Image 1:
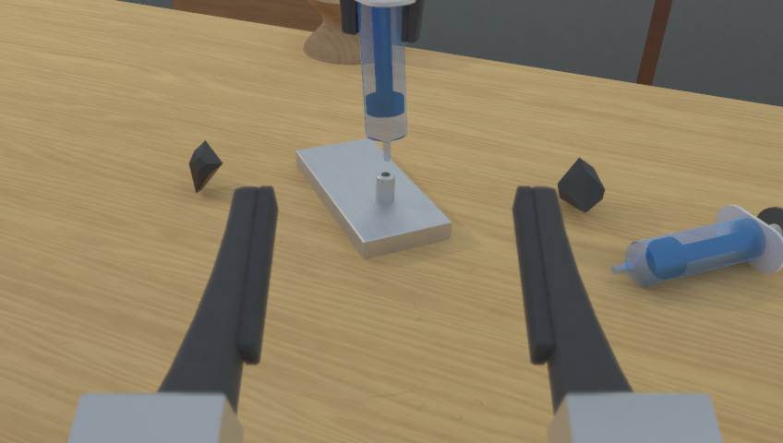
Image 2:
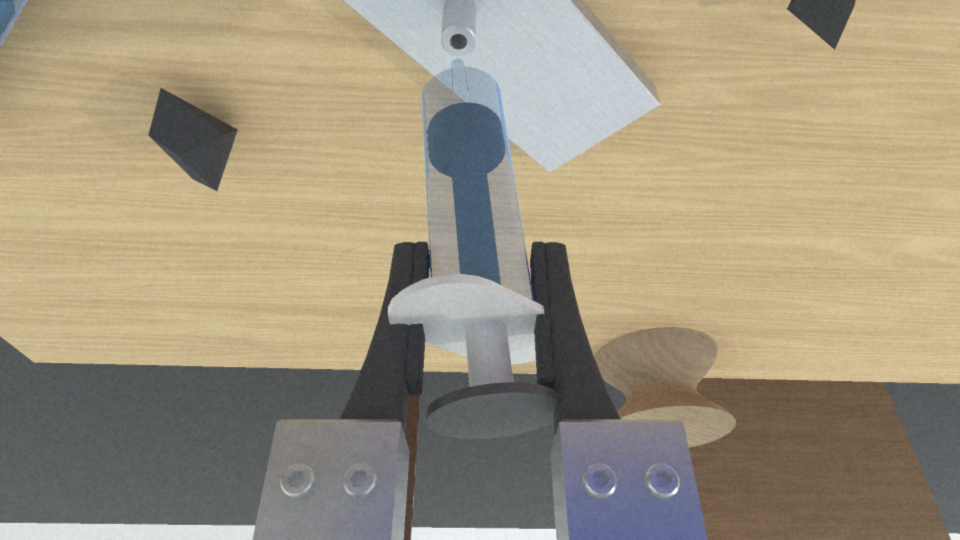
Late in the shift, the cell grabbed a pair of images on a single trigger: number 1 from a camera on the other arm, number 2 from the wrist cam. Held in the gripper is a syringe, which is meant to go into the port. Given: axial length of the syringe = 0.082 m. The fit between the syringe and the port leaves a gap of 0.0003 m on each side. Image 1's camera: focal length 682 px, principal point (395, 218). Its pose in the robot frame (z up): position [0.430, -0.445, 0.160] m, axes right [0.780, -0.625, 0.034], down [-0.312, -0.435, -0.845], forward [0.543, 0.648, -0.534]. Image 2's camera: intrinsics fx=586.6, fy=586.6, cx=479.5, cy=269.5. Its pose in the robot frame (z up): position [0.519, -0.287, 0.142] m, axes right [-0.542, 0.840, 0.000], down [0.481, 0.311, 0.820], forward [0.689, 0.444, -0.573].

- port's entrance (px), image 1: (385, 174)
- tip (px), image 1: (387, 160)
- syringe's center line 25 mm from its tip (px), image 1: (385, 103)
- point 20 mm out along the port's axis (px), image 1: (387, 131)
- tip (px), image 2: (457, 63)
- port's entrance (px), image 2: (458, 41)
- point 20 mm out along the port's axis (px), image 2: (456, 98)
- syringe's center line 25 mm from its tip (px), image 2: (466, 143)
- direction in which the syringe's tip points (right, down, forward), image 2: [-0.09, -0.84, 0.53]
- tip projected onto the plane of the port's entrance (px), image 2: (458, 47)
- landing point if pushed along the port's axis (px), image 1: (387, 172)

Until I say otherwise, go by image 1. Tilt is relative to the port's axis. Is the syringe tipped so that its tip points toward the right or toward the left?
Its tip points toward the right.

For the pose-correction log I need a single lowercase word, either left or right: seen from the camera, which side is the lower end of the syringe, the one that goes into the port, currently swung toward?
right

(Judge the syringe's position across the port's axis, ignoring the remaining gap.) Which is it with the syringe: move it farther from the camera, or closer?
Move it closer to the camera, 1.4 mm.

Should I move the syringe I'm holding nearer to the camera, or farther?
I should move it nearer.

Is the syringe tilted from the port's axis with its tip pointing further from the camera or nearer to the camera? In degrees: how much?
nearer, 4 deg

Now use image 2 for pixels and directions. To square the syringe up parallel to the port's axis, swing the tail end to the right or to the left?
left
